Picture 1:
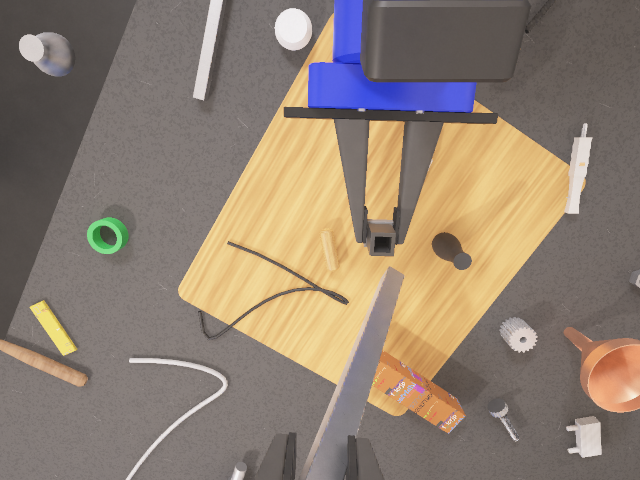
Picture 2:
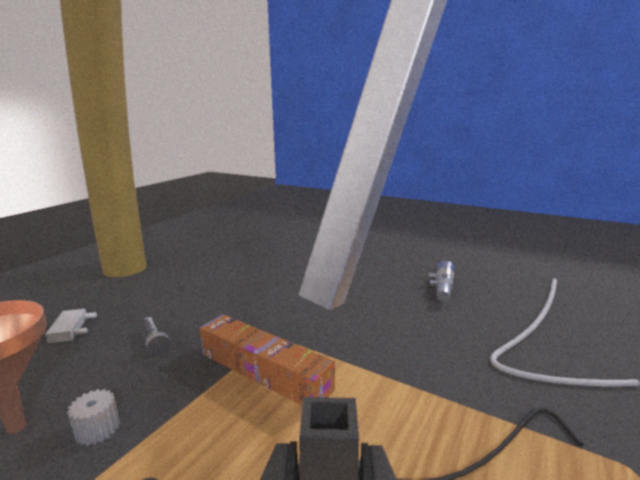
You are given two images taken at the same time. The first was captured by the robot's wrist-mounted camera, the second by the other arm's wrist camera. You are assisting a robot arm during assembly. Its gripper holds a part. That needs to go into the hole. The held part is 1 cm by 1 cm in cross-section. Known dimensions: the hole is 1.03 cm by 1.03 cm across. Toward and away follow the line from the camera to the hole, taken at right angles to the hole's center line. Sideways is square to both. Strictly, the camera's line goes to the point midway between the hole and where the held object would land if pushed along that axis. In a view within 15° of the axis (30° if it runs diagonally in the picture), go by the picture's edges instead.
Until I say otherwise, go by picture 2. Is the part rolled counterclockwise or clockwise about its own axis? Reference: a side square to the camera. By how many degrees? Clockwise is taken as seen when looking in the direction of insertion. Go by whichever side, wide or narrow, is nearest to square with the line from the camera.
clockwise, 20°
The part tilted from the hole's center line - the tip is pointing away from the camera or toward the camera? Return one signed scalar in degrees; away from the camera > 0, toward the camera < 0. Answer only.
-6
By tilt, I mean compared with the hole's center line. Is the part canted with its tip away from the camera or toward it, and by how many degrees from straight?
Tip toward the camera, 6°
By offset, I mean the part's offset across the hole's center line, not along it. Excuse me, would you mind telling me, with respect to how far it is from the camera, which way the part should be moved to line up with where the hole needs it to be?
Nearer the camera
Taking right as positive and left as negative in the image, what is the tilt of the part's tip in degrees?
-17°
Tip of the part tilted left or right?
Left
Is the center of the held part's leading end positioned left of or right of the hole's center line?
left
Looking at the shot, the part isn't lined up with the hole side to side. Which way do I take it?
Right
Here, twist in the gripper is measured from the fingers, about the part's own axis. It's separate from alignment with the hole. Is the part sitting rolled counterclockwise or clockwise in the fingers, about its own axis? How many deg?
clockwise, 25°
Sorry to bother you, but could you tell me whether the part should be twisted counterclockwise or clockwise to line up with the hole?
Counterclockwise
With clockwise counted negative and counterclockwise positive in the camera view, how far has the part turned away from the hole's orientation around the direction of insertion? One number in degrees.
-26°
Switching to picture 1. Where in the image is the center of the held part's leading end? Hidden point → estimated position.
(392, 277)
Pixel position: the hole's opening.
(382, 244)
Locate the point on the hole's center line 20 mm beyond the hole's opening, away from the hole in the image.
(387, 255)
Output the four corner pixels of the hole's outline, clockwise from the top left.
(375, 236), (391, 237), (390, 252), (373, 252)
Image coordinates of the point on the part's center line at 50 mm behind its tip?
(374, 328)
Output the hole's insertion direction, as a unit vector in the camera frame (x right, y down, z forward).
[0.02, -0.30, 0.95]
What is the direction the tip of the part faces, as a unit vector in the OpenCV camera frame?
[0.32, -0.37, 0.87]
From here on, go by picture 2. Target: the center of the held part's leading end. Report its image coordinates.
(321, 298)
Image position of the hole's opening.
(329, 415)
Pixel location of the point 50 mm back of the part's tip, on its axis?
(382, 114)
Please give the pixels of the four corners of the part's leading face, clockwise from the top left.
(297, 294), (314, 288), (344, 302), (330, 310)
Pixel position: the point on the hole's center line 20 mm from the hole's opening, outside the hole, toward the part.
(329, 351)
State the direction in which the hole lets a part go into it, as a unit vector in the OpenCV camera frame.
[0.00, 0.96, 0.29]
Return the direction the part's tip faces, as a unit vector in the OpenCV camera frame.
[-0.30, 0.94, 0.19]
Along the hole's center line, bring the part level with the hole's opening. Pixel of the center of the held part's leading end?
(321, 393)
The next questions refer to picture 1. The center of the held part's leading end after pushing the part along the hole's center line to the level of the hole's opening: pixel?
(385, 258)
